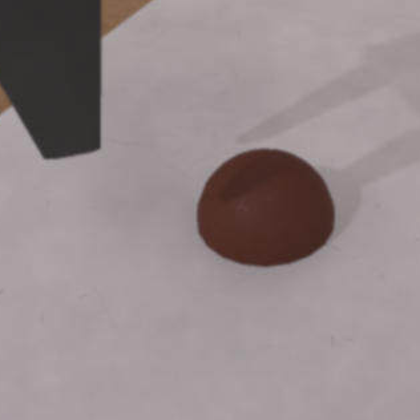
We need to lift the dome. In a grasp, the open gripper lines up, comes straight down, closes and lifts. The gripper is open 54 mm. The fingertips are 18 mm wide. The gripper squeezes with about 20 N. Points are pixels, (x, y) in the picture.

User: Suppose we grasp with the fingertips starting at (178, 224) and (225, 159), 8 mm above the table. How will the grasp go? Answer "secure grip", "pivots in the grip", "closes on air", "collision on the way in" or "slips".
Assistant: slips
